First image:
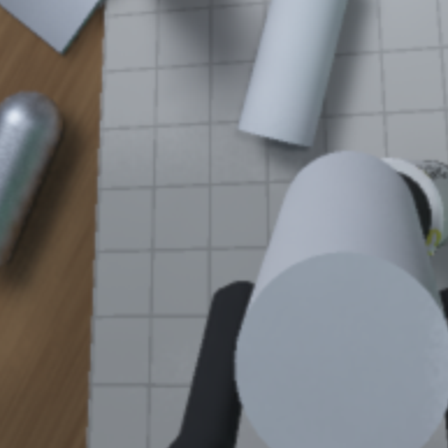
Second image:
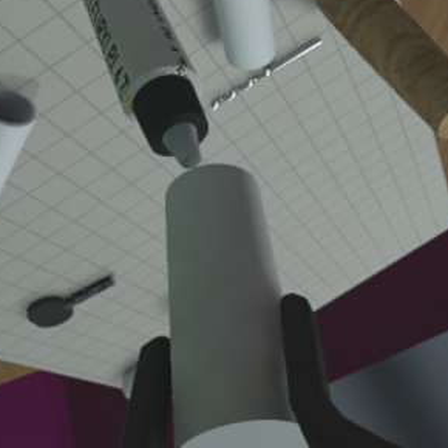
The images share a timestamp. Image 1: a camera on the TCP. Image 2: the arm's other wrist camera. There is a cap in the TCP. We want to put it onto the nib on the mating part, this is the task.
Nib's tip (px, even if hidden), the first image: x=367, y=222
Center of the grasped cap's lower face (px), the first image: x=348, y=219
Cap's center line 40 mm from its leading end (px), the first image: x=345, y=347
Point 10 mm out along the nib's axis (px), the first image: x=353, y=227
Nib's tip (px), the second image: x=191, y=161
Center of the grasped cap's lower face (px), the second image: x=212, y=196
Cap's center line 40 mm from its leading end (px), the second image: x=241, y=424
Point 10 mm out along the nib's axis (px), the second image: x=208, y=200
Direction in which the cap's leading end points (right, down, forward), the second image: [-0.11, -0.60, 0.79]
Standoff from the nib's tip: 9 mm
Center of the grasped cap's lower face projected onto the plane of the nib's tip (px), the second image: x=196, y=161
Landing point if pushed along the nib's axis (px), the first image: x=361, y=215
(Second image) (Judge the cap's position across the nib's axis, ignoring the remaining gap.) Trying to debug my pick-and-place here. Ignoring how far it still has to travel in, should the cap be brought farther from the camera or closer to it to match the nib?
Closer
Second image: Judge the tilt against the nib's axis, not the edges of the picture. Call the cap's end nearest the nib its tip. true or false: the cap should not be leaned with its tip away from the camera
true
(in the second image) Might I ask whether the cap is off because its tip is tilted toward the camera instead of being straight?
No
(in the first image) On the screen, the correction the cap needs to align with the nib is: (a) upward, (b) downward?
(b) downward
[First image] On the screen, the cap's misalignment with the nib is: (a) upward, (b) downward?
(a) upward
